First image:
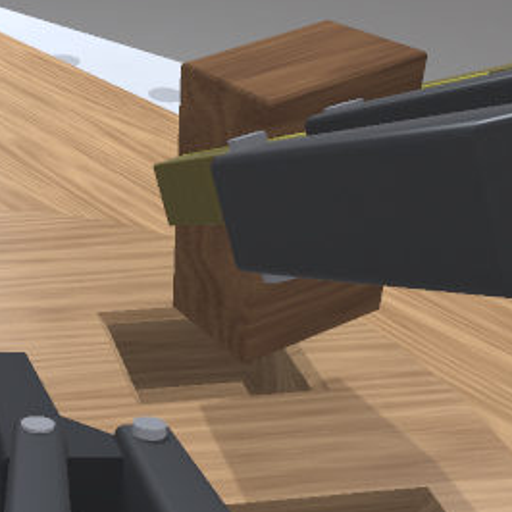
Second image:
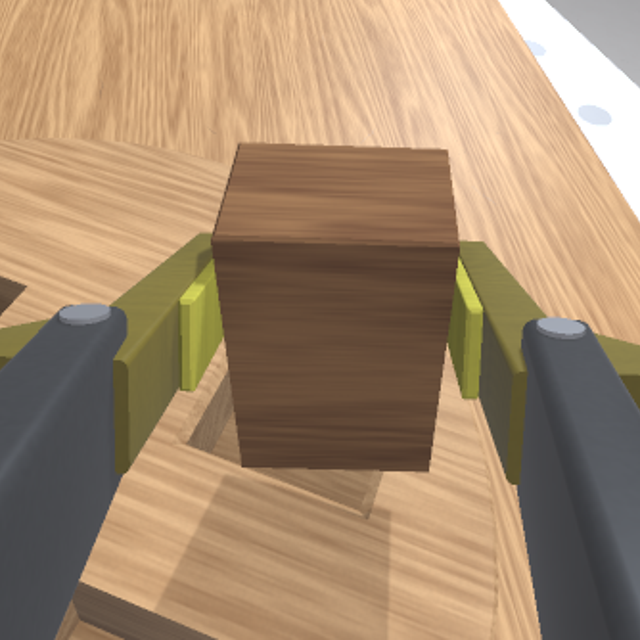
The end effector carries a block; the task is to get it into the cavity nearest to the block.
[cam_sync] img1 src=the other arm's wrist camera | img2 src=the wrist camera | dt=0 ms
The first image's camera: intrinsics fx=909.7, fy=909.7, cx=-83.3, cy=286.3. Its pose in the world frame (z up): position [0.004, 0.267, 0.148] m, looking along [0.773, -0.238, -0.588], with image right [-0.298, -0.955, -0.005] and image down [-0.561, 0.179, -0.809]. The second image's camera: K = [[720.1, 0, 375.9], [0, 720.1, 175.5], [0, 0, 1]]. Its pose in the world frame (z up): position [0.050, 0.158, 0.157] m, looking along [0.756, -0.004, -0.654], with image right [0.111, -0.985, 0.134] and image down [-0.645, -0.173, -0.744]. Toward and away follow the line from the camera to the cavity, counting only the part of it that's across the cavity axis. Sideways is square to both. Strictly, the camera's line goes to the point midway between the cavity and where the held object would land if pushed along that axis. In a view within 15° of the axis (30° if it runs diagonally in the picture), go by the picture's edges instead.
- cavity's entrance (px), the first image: [206, 348]
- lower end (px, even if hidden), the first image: [273, 309]
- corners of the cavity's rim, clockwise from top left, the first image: [107, 317], [262, 306], [315, 383], [143, 397]
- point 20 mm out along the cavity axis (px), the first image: [225, 271]
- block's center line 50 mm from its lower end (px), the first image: [299, 69]
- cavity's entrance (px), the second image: [297, 414]
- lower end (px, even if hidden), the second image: [338, 415]
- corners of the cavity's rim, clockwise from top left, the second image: [244, 335], [399, 391], [361, 506], [185, 439]
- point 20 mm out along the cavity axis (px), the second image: [304, 356]
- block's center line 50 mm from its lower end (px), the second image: [339, 200]
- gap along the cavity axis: 13.5 mm
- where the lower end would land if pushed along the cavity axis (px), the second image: [331, 452]
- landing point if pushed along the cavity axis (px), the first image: [258, 361]

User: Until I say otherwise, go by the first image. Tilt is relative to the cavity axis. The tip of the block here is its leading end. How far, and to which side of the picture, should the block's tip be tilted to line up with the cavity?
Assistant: 7° to the left

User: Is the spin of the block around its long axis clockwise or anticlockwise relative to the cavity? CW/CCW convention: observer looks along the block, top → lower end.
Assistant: anticlockwise

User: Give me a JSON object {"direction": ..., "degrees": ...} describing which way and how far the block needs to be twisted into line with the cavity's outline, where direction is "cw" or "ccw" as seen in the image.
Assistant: {"direction": "cw", "degrees": 17}
